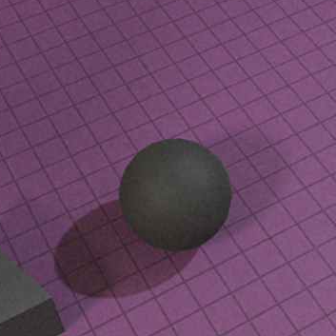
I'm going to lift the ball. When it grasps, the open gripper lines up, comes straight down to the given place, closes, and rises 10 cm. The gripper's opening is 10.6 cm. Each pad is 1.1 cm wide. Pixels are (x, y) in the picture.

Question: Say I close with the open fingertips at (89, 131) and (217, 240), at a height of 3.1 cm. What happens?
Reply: It's held firmly, and lifts cleanly.
